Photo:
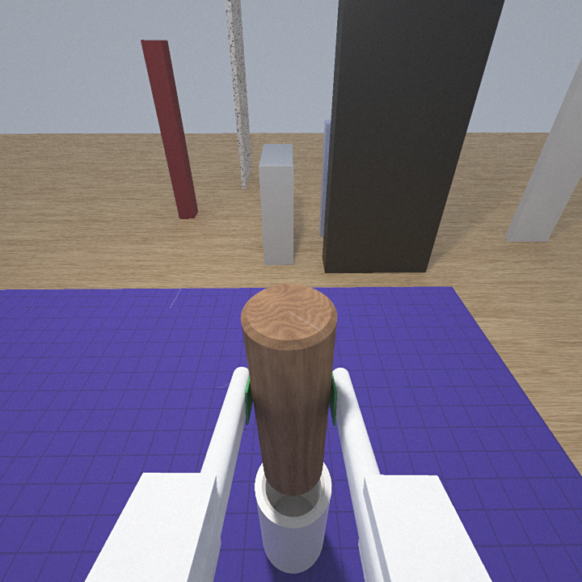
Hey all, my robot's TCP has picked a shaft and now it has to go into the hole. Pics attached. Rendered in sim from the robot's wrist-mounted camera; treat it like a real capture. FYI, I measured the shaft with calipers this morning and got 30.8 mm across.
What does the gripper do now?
It's lined up and straight, so guide it straight in.
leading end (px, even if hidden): (293, 464)
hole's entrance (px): (293, 483)
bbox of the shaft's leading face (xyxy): [267, 439, 318, 492]
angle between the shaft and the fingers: 68.1°
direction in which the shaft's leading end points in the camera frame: [0.01, 0.79, 0.62]
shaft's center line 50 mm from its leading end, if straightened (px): (293, 407)
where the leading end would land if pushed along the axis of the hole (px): (292, 483)
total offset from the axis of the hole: 0 mm
